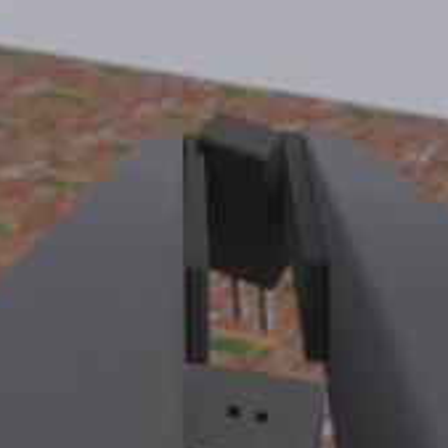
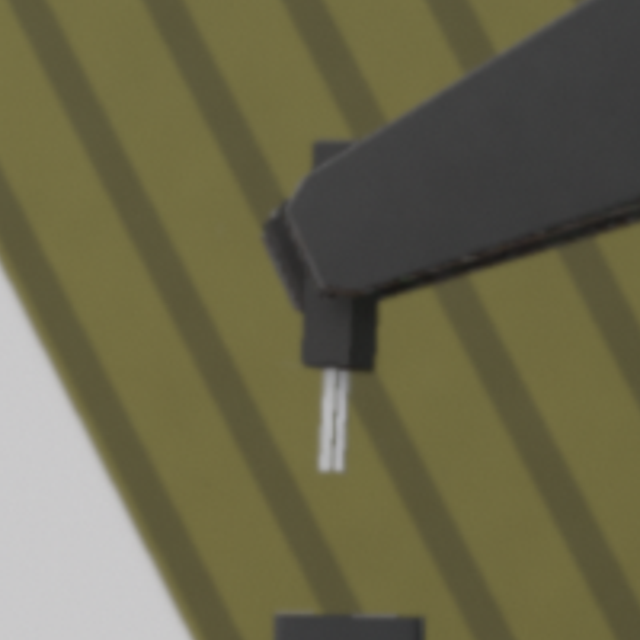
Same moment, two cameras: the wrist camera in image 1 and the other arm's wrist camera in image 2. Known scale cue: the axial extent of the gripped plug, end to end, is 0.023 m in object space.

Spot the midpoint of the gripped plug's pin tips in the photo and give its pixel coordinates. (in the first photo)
(252, 323)
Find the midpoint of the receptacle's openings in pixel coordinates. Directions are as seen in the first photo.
(247, 414)
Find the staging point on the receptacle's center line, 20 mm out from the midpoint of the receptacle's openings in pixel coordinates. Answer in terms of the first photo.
(249, 254)
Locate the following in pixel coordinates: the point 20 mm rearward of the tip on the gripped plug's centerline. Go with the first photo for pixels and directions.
(241, 158)
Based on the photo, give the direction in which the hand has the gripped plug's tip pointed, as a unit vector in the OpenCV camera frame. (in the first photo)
[0.06, 0.81, 0.59]
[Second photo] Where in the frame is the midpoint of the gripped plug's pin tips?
(332, 470)
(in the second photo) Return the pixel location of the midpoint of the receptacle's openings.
(351, 614)
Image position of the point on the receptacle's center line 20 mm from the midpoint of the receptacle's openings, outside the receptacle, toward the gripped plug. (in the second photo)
(356, 329)
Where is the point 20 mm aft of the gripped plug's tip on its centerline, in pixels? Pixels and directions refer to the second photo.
(348, 185)
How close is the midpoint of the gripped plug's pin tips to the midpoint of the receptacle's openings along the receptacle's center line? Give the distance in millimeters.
10.1 mm
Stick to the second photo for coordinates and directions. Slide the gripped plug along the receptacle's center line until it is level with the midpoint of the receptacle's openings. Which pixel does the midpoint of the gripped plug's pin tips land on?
(330, 614)
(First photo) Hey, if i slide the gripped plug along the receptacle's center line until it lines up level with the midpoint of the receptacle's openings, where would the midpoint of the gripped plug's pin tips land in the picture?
(251, 401)
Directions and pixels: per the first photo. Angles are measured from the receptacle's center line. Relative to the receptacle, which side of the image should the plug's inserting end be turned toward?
Left
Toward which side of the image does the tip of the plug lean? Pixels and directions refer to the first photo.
Right
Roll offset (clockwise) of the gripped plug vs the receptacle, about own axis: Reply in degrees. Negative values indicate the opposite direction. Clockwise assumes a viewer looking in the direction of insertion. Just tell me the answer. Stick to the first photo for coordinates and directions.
+15
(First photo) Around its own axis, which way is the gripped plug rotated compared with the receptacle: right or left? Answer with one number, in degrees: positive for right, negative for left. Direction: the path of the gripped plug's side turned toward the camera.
-15
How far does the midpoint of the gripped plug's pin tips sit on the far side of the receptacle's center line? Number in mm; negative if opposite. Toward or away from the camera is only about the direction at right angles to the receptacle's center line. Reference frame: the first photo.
+1.5
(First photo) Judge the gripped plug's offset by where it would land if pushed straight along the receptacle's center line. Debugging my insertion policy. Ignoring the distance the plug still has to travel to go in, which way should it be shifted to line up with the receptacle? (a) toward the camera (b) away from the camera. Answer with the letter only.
a
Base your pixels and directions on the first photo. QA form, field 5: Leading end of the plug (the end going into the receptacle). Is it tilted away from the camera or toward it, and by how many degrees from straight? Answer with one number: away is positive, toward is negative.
2°
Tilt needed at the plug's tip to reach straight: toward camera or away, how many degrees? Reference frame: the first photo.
Toward, 2°
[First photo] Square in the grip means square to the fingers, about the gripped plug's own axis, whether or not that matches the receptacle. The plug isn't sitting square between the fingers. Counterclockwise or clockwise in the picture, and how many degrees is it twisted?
Clockwise, 28°
